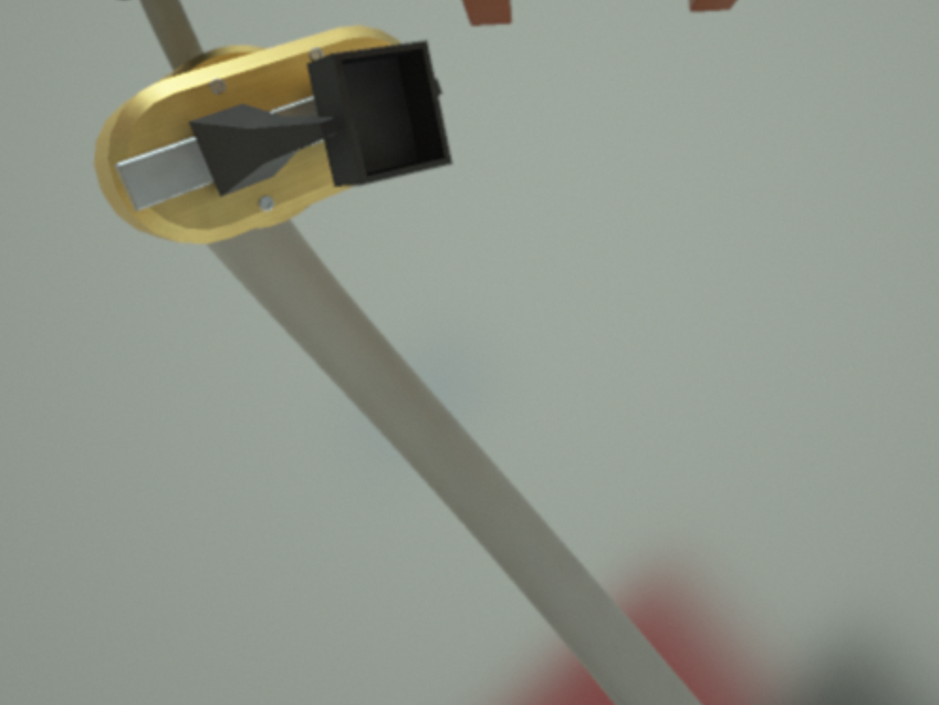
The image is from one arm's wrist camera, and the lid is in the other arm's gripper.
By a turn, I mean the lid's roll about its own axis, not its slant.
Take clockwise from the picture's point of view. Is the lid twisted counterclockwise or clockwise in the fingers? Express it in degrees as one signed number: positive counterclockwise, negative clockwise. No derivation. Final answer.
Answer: -9
